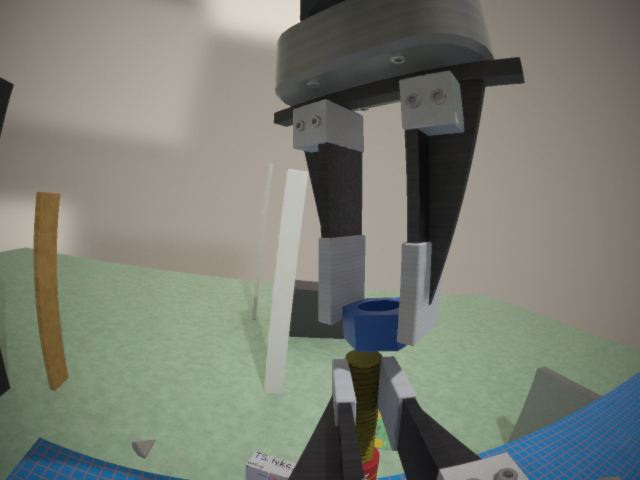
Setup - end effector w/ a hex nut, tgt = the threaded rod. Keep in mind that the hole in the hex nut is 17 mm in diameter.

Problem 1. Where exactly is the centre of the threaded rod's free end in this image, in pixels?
(364, 356)

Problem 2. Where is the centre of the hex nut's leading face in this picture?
(381, 339)

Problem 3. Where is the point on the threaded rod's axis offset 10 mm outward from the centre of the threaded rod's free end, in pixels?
(365, 333)

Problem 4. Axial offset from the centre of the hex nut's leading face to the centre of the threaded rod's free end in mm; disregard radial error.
9 mm

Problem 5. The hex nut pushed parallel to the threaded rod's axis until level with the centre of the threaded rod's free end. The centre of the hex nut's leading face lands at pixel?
(379, 359)

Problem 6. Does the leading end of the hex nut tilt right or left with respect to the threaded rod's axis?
Right

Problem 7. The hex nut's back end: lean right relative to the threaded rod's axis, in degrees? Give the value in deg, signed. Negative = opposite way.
-5

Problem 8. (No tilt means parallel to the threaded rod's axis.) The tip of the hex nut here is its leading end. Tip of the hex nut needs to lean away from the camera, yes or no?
Yes

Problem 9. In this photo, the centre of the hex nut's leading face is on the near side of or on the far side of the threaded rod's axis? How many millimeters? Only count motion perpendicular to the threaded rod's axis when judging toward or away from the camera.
Near side, 3 mm

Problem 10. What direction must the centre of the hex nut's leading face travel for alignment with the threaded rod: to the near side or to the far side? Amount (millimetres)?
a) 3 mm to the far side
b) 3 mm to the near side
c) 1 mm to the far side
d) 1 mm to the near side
a

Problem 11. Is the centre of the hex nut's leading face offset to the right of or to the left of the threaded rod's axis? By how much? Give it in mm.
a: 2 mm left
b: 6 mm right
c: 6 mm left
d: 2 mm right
b

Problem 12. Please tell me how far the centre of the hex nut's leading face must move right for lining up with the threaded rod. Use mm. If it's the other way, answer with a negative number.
-6
